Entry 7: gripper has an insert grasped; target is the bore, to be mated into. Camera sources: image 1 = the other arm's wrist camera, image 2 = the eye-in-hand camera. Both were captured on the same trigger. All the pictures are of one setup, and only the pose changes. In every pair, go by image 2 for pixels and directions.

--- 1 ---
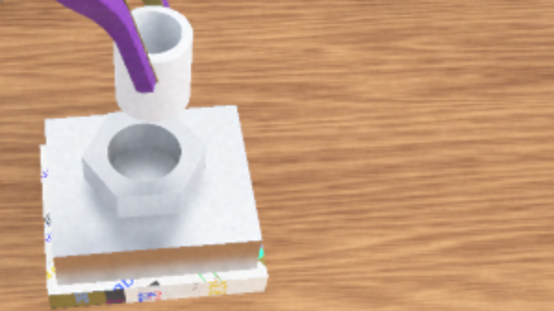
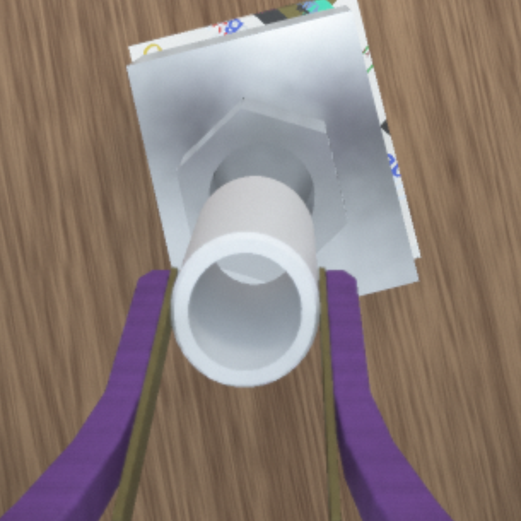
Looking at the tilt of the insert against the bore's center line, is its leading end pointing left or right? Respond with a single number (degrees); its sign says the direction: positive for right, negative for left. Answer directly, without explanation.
0.0
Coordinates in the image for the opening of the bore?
(261,196)
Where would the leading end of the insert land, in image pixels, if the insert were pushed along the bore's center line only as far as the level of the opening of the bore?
(261,184)

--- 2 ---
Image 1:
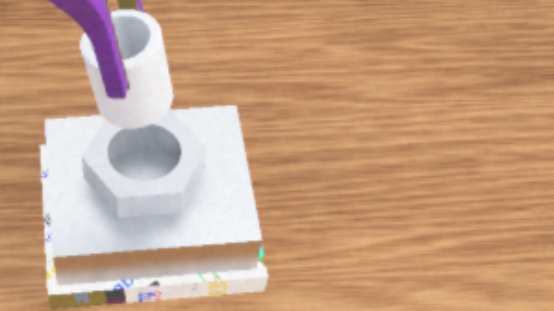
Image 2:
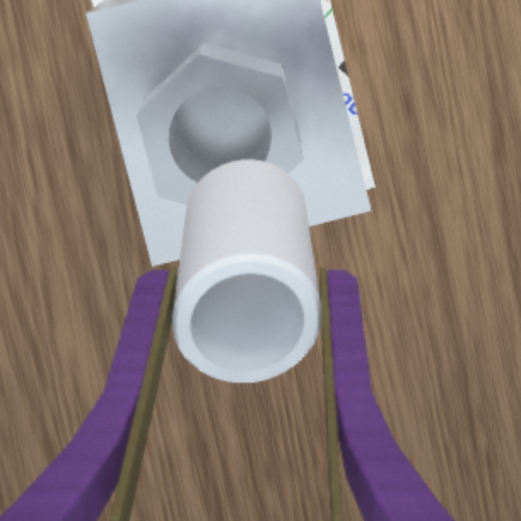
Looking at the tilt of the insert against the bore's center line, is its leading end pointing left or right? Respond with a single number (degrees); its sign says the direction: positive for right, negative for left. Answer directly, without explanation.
-3.6
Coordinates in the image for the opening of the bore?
(220,137)
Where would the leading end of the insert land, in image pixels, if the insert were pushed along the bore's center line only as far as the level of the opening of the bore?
(251,143)
